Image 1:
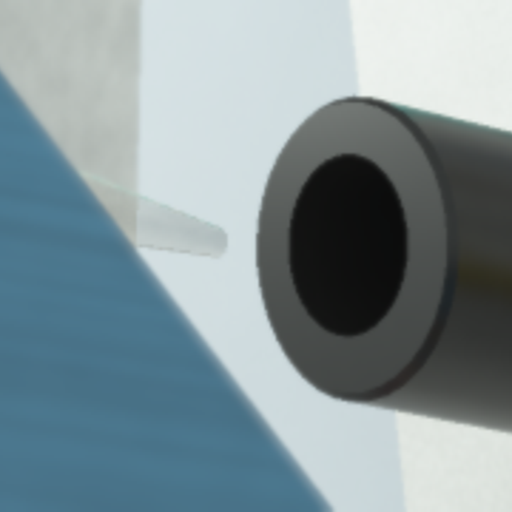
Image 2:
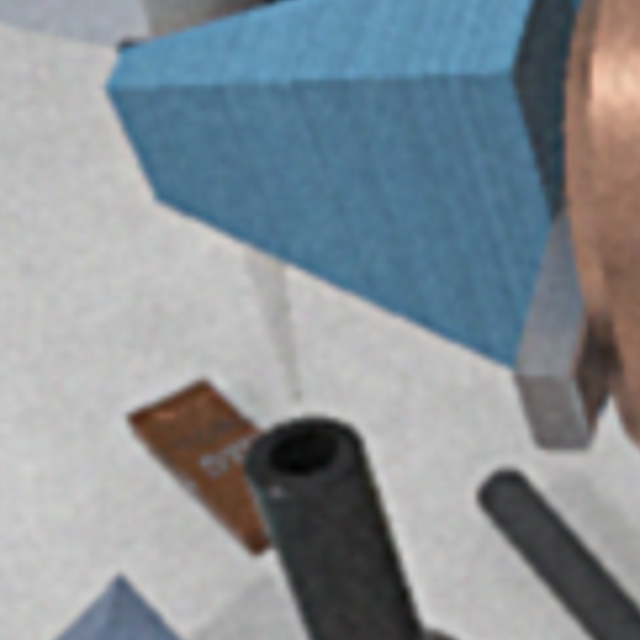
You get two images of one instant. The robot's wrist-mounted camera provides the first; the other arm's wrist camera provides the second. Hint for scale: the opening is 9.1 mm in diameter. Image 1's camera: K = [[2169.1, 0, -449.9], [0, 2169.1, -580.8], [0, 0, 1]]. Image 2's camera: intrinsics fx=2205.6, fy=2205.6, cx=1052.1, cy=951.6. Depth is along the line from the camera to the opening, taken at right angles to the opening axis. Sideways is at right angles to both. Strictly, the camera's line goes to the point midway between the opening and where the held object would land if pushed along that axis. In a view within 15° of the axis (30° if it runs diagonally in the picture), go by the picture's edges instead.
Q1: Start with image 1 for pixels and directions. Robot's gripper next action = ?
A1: Tilt the gripped dropper's rear end 2.2° down in the image and 7.4° farther from the camera, pivoting on its tip. Move the gripped dropper 1.3 mm up in the image. Then guide it straight in.
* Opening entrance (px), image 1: (346, 243)
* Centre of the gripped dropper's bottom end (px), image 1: (217, 242)
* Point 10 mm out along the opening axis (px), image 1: (187, 208)
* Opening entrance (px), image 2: (303, 452)
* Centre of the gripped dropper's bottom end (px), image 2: (294, 401)
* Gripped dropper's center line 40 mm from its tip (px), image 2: (221, 81)
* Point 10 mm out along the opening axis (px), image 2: (280, 388)
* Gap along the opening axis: 8.4 mm
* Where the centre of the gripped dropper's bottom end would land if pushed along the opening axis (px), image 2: (313, 454)
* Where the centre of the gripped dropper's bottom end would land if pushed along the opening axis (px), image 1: (350, 271)
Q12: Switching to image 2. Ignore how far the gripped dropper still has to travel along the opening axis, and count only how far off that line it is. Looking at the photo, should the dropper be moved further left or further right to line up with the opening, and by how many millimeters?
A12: Further left, 1.1 mm
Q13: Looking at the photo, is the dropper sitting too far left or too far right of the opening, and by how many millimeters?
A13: Too far right, 1.1 mm
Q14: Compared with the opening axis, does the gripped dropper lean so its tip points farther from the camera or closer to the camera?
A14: Closer
